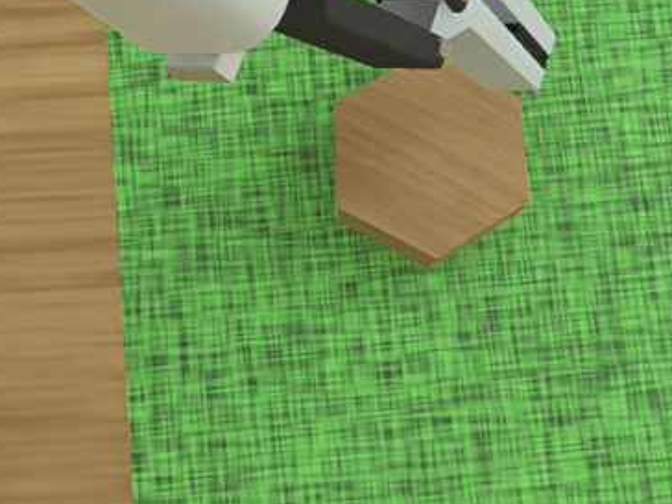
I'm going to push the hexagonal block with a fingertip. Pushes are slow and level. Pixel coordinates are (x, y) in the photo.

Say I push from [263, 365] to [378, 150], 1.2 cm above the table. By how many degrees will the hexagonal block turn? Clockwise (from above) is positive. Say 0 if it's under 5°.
22

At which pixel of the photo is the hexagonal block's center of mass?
[426, 160]

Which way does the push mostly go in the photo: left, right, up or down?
up
